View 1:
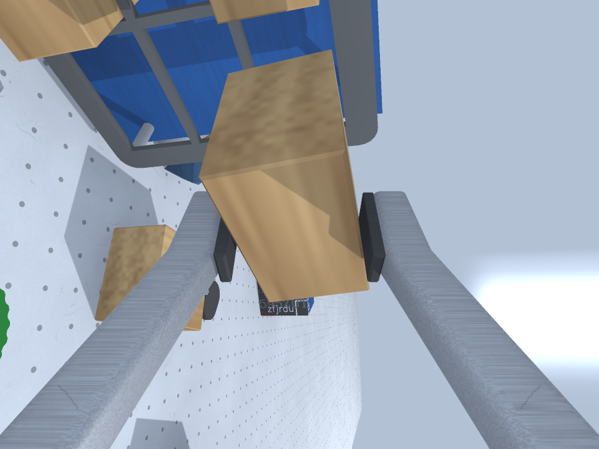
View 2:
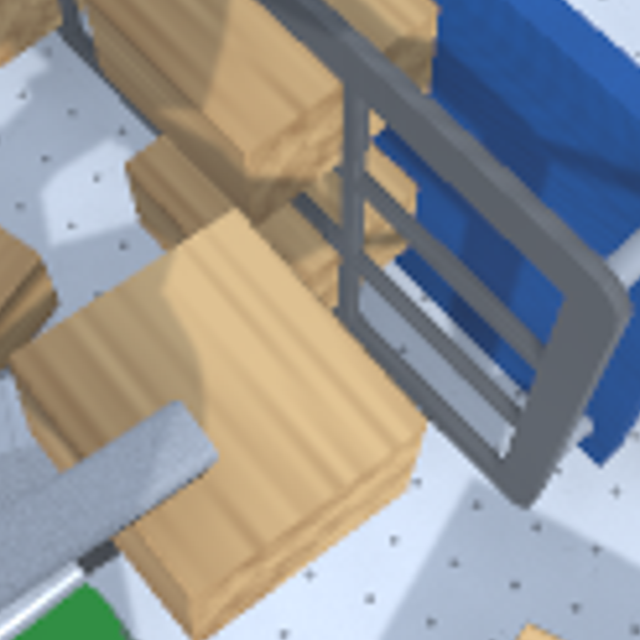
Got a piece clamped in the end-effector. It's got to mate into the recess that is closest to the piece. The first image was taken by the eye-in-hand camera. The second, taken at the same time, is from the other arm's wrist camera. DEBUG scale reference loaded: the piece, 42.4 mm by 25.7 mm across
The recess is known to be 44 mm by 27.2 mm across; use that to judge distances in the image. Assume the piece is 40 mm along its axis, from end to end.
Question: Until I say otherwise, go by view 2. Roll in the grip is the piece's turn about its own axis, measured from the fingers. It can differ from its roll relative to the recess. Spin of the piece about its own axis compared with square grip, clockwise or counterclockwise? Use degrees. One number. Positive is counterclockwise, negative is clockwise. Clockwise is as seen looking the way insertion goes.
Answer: 13.2

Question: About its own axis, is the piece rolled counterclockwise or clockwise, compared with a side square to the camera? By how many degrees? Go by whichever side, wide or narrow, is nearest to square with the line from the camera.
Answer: 19.0° counterclockwise

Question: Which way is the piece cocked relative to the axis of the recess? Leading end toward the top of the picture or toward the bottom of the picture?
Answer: down

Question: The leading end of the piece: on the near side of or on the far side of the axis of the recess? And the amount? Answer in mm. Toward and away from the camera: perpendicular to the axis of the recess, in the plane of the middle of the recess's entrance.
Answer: 3.5 mm to the near side

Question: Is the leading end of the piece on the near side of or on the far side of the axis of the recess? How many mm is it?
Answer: 3.5 mm to the near side

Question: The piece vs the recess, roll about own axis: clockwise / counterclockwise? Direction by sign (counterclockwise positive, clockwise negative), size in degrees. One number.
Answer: 1.5

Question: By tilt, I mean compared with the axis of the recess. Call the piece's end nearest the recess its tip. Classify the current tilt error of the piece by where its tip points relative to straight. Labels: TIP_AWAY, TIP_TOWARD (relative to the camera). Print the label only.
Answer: TIP_AWAY
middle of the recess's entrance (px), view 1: (296, 75)
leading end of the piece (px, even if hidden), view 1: (298, 134)
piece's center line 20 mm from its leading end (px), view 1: (298, 180)
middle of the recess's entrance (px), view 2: (451, 233)
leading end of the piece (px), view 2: (326, 350)
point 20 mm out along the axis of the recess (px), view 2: (355, 313)
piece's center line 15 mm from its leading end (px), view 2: (245, 407)
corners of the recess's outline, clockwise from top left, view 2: (357, 96), (565, 295), (539, 363), (354, 181)
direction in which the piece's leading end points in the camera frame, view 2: [0.77, -0.52, 0.36]
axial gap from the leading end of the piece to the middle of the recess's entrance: 28.1 mm
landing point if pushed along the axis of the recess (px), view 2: (463, 235)
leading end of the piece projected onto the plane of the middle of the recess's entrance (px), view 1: (306, 80)

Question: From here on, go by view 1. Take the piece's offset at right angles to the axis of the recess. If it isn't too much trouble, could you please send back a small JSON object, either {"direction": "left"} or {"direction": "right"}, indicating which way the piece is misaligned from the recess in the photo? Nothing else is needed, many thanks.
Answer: {"direction": "right"}

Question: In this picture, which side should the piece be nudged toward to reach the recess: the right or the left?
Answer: It should be nudged toward the left.
